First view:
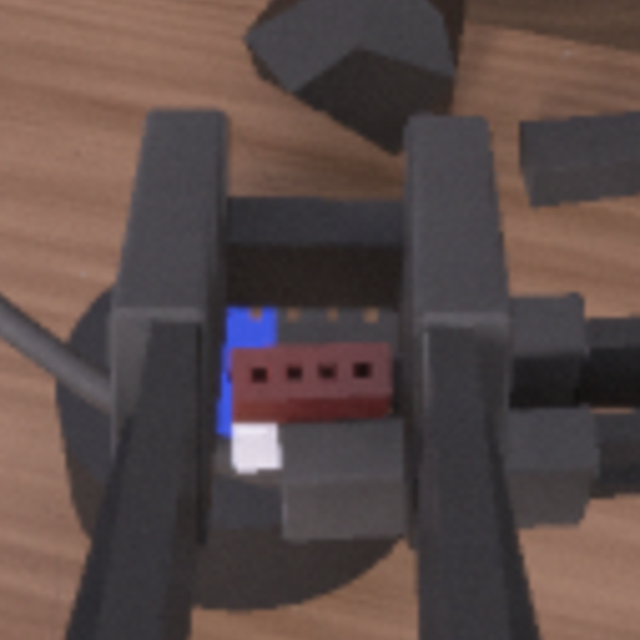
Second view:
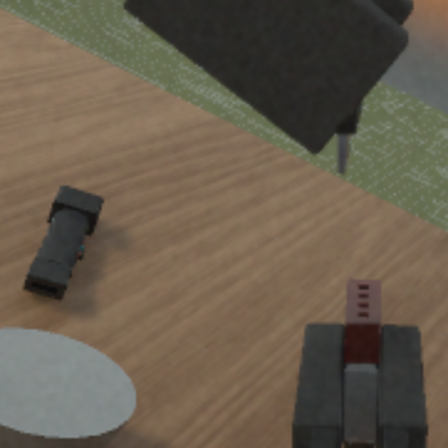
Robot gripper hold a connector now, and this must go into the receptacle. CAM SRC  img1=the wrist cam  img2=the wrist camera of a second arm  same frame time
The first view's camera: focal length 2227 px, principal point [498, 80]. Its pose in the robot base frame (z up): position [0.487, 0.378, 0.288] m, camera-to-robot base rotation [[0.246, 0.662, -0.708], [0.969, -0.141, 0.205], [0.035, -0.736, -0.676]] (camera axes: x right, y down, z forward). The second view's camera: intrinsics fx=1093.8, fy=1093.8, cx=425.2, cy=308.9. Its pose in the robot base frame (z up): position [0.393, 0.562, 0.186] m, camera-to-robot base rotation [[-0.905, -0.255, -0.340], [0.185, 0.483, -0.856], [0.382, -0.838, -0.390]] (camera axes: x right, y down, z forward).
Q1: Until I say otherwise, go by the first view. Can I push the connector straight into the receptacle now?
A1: No. Twist the connector 3° anticlockwise, as seen from its back end. Move the connector 3.6 mm away from the viewer. Then guide it straight in.
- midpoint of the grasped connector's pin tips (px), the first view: [313, 315]
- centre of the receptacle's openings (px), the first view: [310, 371]
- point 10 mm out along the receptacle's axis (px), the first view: [311, 335]
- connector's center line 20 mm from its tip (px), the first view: [315, 226]
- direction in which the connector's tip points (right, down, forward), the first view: [-0.08, 0.46, 0.88]
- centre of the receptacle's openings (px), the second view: [363, 300]
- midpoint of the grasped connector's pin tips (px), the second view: [344, 161]
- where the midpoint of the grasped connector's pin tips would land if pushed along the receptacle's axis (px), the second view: [342, 299]
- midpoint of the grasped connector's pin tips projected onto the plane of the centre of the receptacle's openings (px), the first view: [311, 404]
